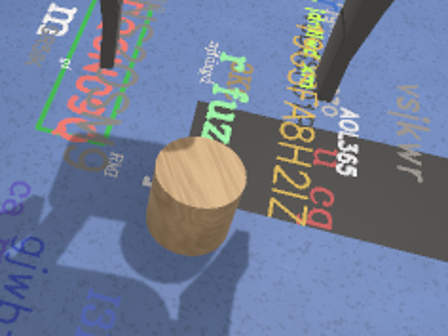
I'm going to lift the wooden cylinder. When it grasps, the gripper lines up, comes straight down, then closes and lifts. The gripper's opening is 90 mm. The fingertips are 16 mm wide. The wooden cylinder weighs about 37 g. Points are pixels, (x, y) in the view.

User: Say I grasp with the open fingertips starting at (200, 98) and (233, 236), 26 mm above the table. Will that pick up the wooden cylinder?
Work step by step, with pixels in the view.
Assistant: Way in: clear.
The fingers overlap it by 16 mm from their tips.
Width at the pads: 39 mm
Once gripped, the pads press on it about 20° from head-on.
Weight: about 37 g
Center of mass: (193, 196), 15 mm horizontally from the middle of where it's gripped
The pads can hold that.
Answer: Yes.
